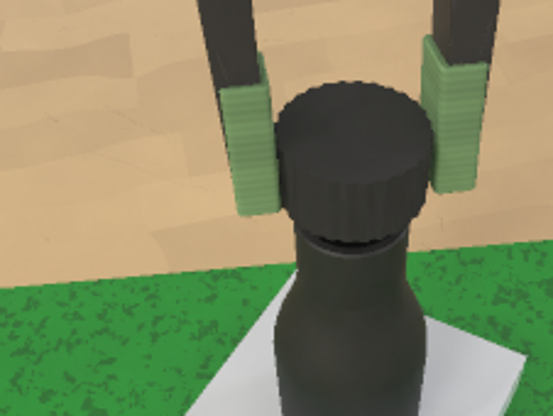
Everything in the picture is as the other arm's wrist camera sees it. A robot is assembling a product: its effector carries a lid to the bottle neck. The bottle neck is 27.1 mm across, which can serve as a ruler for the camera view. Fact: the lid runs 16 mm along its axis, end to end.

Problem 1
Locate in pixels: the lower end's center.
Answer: (352, 188)
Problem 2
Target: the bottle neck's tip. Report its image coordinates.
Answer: (351, 213)
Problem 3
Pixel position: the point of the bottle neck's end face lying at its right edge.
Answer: (408, 213)
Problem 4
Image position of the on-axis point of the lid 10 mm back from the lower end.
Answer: (353, 152)
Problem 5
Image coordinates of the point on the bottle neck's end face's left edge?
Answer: (295, 212)
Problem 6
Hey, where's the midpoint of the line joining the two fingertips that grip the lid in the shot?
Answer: (352, 183)
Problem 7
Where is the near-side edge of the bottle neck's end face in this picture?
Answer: (351, 254)
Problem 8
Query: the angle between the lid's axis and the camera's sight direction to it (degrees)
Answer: 47.7°
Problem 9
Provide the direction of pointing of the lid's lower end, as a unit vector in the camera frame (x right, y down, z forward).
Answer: [-0.02, 0.59, 0.81]
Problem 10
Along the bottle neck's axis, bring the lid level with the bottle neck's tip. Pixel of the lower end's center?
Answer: (352, 213)
